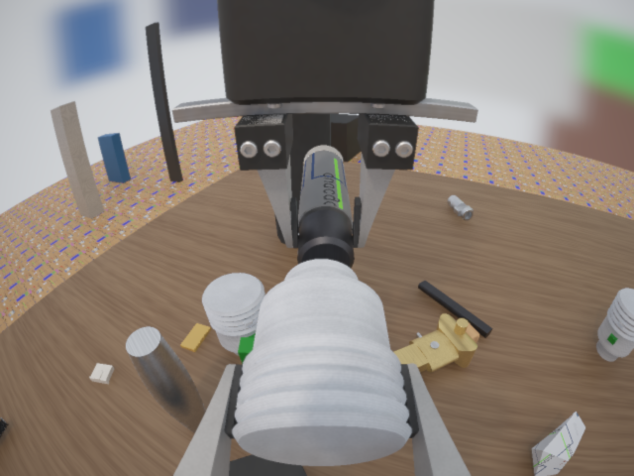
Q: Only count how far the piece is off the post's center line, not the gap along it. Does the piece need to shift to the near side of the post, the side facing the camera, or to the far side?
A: near
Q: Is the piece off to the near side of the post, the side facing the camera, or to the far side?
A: far
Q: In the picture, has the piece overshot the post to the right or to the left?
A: It has overshot to the left.
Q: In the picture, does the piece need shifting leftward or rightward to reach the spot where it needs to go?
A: It needs shifting rightward.
